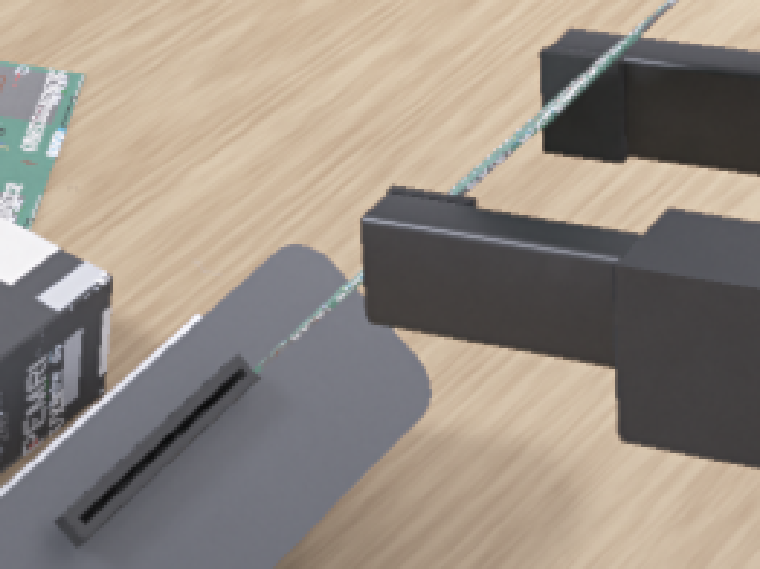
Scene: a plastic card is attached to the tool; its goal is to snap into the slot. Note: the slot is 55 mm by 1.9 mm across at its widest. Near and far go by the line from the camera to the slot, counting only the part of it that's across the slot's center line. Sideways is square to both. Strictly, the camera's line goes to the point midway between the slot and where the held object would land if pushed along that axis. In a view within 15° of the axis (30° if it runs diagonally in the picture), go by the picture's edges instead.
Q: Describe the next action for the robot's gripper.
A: It's lined up and straight, so guide it straight in.
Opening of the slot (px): [165, 443]
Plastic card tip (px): [337, 294]
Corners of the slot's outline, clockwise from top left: [79, 515], [239, 368], [246, 375], [86, 523]
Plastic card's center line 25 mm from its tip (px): [416, 226]
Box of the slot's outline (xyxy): [79, 368, 246, 523]
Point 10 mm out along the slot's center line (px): [192, 420]
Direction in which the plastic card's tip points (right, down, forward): [-0.46, 0.48, 0.74]
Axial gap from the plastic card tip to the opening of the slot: 61 mm
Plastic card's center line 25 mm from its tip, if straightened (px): [417, 227]
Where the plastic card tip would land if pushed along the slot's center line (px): [163, 441]
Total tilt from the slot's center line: 0 degrees
